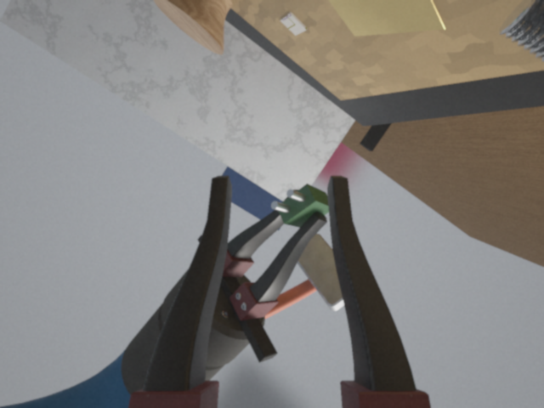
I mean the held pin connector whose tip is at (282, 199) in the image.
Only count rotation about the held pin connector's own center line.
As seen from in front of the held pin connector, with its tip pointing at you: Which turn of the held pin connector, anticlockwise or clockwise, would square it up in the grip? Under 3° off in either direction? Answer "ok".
Anticlockwise

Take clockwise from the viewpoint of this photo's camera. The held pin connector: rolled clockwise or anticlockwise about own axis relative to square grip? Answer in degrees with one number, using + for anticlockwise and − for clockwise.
-14

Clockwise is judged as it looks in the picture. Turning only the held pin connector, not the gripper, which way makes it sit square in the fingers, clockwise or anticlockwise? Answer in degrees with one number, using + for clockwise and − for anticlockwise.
-14
